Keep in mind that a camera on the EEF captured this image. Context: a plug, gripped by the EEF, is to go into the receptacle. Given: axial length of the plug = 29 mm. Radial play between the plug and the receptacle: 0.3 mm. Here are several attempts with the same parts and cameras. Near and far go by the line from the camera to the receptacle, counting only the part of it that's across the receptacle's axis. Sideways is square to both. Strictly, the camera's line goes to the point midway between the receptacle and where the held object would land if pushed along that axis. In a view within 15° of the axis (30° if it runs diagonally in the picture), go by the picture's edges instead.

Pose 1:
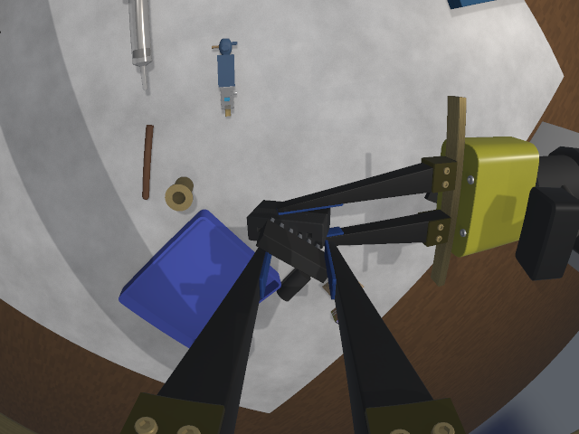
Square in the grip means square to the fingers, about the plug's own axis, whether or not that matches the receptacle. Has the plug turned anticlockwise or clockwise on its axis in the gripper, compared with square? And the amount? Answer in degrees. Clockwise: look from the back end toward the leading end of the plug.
Clockwise, 31 degrees
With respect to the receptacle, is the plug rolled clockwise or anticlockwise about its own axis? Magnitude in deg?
Clockwise, 31 degrees
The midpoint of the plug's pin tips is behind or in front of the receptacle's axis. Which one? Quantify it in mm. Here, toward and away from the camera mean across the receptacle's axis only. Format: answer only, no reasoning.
In front, 4.7 mm
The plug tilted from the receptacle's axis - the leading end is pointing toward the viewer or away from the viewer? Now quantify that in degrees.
Away, 11 degrees
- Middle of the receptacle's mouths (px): [283, 232]
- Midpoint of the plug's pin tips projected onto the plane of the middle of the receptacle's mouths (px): [296, 230]

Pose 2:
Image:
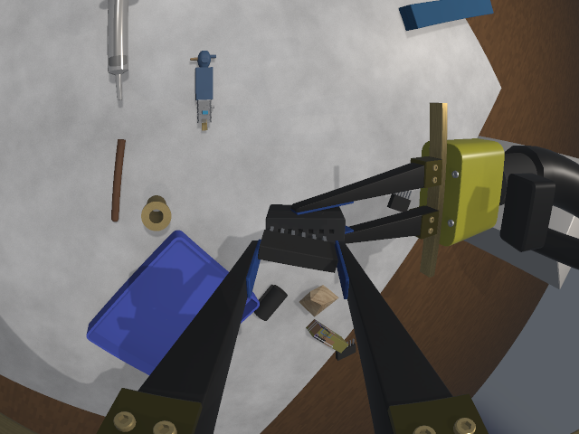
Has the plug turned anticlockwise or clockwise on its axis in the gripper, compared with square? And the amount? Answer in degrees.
Clockwise, 11 degrees
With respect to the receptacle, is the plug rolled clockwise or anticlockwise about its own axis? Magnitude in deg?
Clockwise, 11 degrees
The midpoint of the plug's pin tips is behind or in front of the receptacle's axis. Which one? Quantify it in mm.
In front, 0.9 mm
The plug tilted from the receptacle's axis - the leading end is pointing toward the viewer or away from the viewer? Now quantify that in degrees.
0 degrees
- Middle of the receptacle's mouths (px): [305, 231]
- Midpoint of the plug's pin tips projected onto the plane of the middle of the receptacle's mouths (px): [298, 230]

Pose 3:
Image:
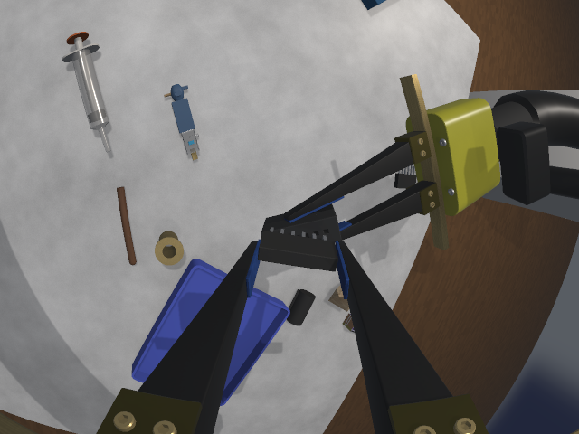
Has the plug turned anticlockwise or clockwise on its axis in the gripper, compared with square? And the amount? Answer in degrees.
Clockwise, 9 degrees
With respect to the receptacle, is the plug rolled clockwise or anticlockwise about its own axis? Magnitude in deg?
Clockwise, 23 degrees
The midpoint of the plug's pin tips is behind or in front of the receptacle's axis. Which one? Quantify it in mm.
In front, 4.5 mm
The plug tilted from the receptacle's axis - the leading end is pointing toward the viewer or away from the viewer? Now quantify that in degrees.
0 degrees
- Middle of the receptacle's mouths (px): [301, 237]
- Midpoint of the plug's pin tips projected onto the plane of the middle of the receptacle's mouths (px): [298, 228]

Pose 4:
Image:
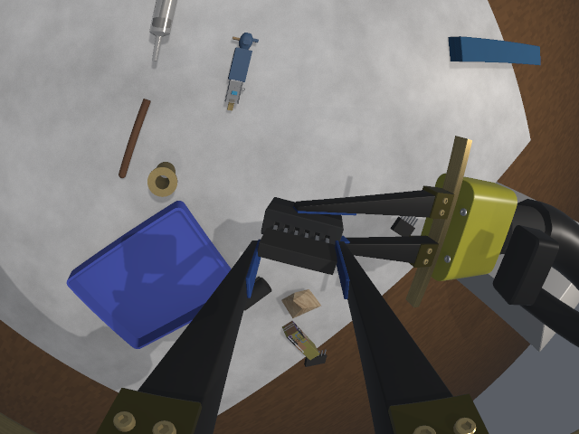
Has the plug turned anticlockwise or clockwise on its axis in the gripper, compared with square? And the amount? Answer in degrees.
Clockwise, 13 degrees
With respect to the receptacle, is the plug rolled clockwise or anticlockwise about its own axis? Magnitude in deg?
0 degrees
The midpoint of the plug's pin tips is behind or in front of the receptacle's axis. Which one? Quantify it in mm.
0.0 mm
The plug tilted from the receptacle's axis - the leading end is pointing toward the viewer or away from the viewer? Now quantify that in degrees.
0 degrees
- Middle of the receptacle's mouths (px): [301, 231]
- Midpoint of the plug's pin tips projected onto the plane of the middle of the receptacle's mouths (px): [301, 231]

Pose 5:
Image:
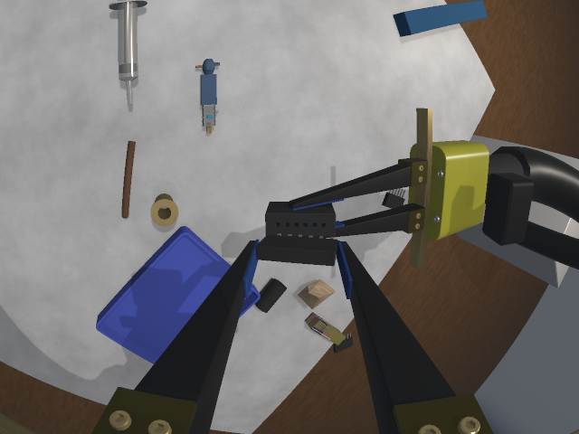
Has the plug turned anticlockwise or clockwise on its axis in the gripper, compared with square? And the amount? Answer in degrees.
Clockwise, 1 degree
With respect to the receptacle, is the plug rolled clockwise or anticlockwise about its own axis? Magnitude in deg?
0 degrees
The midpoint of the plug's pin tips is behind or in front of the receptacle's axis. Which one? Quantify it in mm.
In front, 2.5 mm
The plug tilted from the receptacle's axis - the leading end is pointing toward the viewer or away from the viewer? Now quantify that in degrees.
Away, 7 degrees
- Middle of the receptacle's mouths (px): [300, 225]
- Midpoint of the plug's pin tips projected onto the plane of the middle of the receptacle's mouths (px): [304, 220]

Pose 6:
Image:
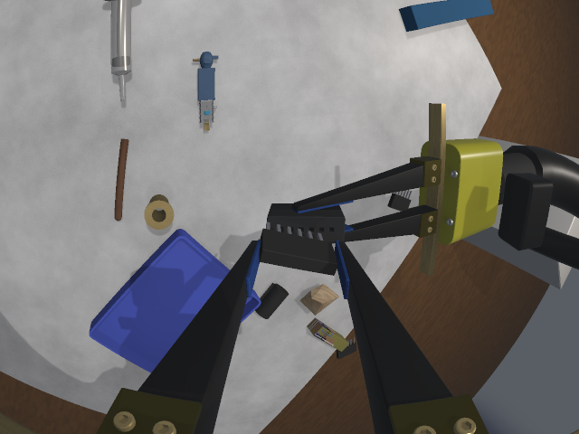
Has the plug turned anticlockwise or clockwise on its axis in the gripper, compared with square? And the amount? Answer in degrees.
Clockwise, 16 degrees
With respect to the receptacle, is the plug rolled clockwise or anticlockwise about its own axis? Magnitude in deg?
Clockwise, 15 degrees
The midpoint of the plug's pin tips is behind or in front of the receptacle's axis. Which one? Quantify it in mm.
In front, 3.1 mm
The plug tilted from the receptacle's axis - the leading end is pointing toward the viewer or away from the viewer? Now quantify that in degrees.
Toward, 7 degrees
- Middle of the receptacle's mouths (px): [306, 229]
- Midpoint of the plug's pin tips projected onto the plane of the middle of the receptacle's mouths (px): [294, 224]
